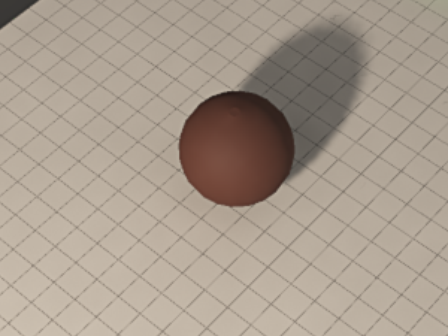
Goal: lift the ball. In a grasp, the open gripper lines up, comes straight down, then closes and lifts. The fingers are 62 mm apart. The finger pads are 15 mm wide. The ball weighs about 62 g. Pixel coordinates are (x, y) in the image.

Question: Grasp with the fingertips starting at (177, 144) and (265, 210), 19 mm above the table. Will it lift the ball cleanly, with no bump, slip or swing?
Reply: Yes
